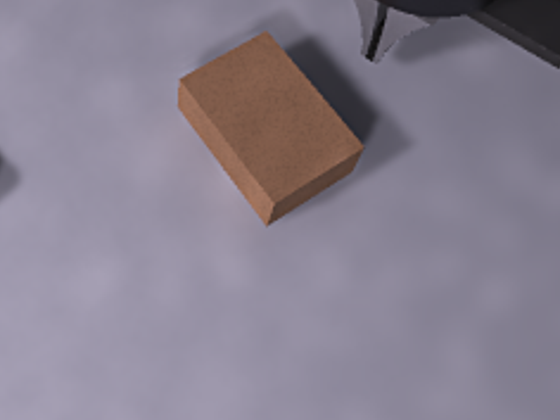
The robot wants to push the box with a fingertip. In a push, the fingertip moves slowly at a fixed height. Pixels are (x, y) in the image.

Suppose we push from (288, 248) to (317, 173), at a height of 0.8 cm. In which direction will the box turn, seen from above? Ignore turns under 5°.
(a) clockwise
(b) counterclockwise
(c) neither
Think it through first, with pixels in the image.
In the image, it goes mostly up.
The center of mass is at (266, 126). Projected to the push's height, it's at (265, 130).
The push's line passes right of the center of mass.
Pushing up, right of the center of mass, turns it counterclockwise.
Answer: b
